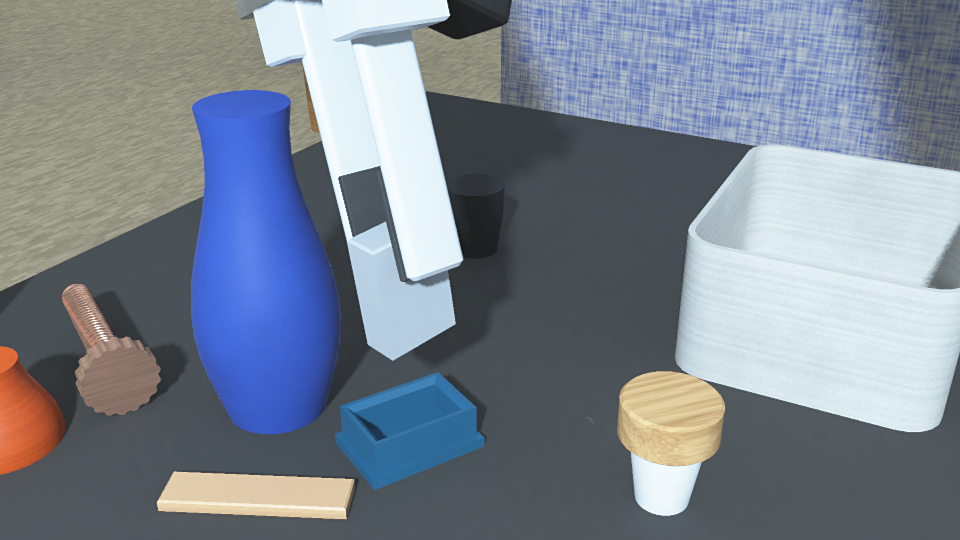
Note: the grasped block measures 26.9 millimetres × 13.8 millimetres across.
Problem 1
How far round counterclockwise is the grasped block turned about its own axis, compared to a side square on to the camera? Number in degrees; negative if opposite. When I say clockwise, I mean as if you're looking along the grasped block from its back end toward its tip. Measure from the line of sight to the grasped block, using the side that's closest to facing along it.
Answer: 33

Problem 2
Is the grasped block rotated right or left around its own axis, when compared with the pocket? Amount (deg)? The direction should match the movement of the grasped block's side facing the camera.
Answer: right, 9 deg

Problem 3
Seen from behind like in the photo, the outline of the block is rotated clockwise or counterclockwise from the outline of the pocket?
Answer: counterclockwise

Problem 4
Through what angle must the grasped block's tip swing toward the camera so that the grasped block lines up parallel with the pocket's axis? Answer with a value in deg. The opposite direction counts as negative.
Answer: 3

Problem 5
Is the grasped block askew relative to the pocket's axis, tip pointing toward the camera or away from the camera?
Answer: away

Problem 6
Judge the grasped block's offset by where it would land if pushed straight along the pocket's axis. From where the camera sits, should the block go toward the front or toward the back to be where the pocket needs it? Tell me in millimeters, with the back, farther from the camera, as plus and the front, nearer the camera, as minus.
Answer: -1.6 mm

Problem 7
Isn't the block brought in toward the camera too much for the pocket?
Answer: No

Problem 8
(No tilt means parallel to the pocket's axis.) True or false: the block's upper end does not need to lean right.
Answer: false

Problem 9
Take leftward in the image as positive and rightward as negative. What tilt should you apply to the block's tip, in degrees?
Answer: 6°

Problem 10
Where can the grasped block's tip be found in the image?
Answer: (412, 336)

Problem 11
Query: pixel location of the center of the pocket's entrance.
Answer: (408, 406)

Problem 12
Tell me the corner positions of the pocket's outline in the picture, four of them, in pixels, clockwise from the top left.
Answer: (353, 407), (434, 379), (462, 405), (379, 436)

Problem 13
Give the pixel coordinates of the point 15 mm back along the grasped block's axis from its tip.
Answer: (405, 298)

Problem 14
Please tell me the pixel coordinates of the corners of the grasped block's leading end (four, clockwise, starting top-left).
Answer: (371, 346), (429, 313), (452, 326), (393, 360)

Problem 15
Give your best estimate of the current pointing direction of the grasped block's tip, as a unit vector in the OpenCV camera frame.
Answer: [0.11, 0.85, 0.51]

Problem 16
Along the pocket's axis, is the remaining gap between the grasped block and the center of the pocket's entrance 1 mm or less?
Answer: no

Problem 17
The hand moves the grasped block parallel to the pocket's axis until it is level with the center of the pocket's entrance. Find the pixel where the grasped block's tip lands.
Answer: (415, 403)

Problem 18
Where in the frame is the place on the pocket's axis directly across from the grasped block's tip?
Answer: (404, 339)

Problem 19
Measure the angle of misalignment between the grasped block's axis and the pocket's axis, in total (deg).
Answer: 7 deg
